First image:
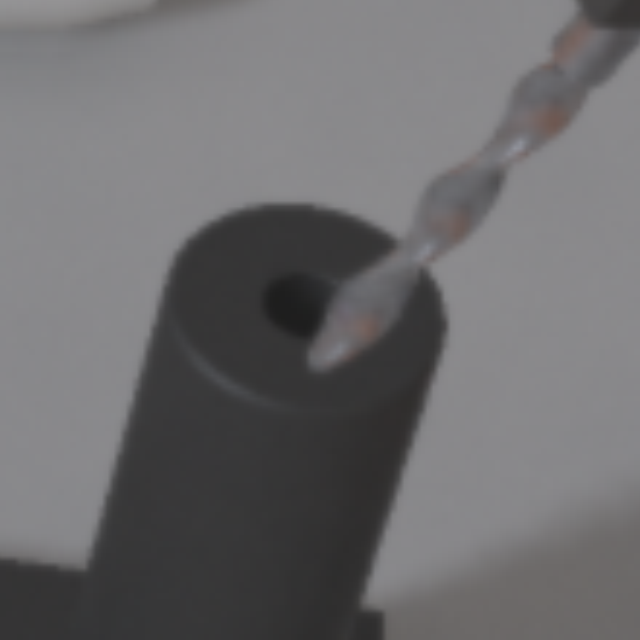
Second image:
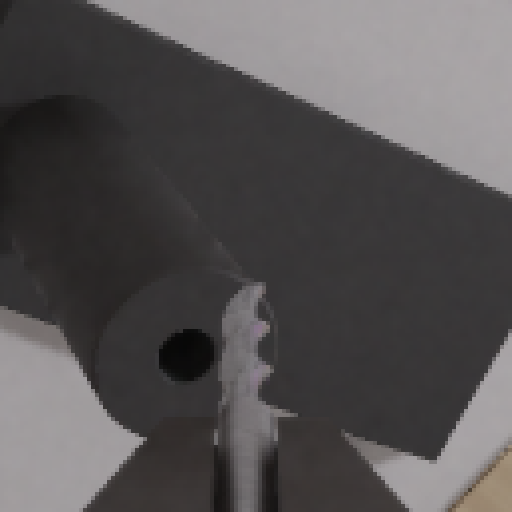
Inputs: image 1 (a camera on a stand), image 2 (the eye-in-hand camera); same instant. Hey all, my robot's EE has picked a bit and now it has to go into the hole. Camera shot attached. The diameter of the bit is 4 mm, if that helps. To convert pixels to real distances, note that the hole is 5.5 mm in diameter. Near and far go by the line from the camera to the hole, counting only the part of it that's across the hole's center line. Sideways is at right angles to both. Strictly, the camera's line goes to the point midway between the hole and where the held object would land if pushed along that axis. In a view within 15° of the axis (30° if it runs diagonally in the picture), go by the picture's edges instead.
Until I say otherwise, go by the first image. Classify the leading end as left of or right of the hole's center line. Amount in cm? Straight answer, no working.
Right, 0.19 cm
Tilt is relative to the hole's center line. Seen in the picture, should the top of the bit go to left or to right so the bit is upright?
left
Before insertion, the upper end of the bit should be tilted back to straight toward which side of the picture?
Left
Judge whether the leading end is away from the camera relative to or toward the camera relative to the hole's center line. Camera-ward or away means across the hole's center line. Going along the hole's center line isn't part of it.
Toward
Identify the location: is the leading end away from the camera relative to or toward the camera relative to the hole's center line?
Toward
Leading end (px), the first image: (324, 351)
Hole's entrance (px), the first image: (306, 304)
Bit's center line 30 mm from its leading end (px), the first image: (590, 48)
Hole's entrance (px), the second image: (187, 356)
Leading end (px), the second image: (246, 299)
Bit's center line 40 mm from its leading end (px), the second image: (246, 484)
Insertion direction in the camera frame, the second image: [-0.32, -0.27, 0.91]
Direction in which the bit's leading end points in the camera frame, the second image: [0.00, -0.16, 0.99]
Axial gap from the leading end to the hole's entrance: 0.54 cm
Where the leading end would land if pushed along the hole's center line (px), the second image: (226, 275)
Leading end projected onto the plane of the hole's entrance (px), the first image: (307, 407)
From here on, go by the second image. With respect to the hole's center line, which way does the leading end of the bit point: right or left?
Right
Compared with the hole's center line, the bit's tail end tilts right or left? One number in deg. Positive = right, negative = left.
-11.8
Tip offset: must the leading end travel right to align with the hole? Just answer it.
No
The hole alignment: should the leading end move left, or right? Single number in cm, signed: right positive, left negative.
-0.73
